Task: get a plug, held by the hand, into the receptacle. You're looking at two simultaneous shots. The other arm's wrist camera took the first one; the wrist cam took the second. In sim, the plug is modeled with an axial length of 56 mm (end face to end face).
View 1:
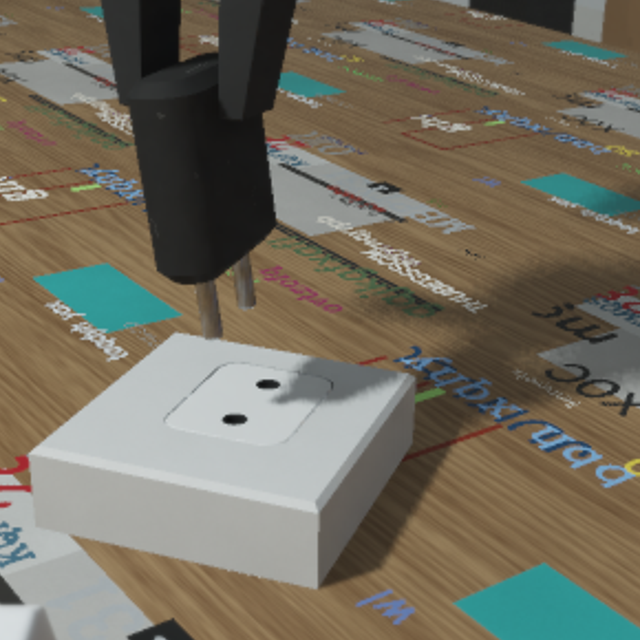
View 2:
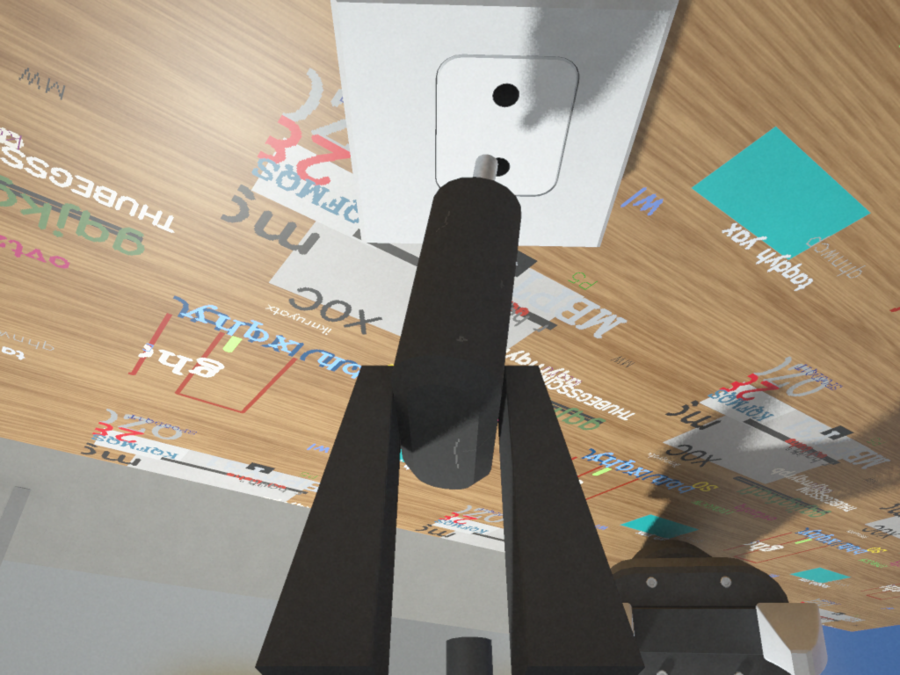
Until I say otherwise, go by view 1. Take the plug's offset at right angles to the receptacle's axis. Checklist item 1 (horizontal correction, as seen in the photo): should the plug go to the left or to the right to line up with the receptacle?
Right
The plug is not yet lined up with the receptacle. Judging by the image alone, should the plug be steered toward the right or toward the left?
Toward the right
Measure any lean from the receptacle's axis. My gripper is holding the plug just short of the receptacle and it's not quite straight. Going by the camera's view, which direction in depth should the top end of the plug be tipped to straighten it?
Toward the camera
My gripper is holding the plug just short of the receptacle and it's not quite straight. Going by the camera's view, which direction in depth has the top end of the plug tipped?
Away from the camera
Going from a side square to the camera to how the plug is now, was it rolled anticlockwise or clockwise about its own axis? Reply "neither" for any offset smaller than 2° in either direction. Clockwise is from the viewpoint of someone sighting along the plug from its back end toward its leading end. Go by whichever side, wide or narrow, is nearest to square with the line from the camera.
clockwise
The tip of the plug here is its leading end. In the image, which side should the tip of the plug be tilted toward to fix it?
Left
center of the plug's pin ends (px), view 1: [230, 321]
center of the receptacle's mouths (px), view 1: [251, 401]
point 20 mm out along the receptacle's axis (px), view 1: [251, 321]
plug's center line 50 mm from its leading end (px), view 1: [196, 96]
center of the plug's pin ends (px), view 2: [484, 198]
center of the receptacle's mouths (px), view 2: [501, 133]
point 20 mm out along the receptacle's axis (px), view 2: [506, 195]
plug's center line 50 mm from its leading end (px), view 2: [449, 408]
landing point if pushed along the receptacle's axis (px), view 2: [482, 138]
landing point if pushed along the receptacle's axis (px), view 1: [232, 400]
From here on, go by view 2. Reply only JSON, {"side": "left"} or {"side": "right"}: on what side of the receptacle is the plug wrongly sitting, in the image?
{"side": "left"}
